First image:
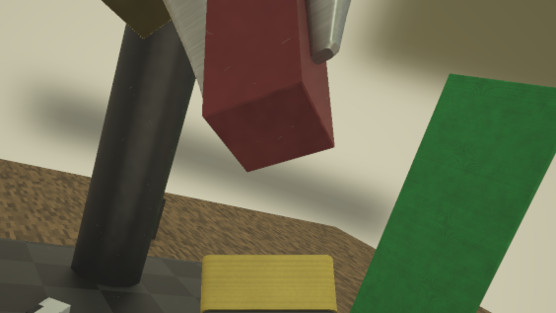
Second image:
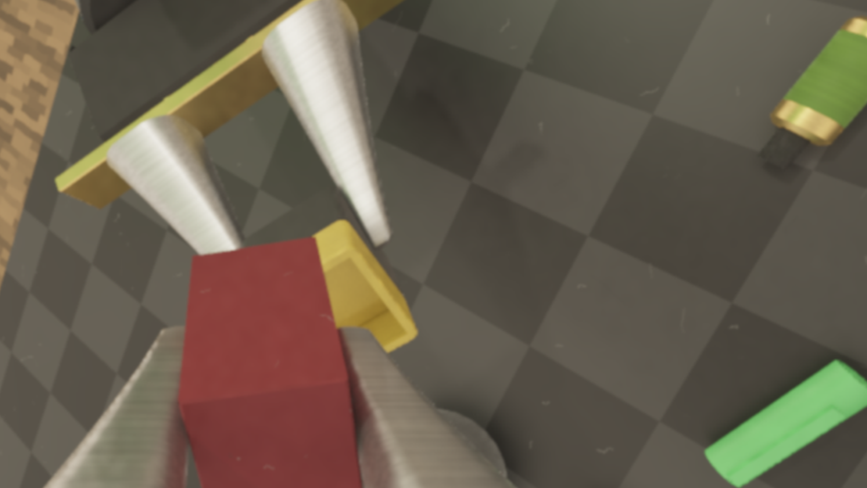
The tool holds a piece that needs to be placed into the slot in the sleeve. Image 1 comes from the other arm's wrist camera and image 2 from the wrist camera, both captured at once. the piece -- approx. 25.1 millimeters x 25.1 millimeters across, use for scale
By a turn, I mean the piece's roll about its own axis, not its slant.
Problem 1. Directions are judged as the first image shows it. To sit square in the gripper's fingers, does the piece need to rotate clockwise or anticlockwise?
Anticlockwise

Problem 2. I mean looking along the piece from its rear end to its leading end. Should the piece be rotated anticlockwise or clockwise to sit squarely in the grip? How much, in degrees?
Clockwise, 10°

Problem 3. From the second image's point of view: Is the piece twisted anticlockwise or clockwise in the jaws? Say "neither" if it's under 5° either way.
Anticlockwise

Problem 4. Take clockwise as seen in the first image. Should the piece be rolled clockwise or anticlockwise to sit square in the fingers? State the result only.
Anticlockwise
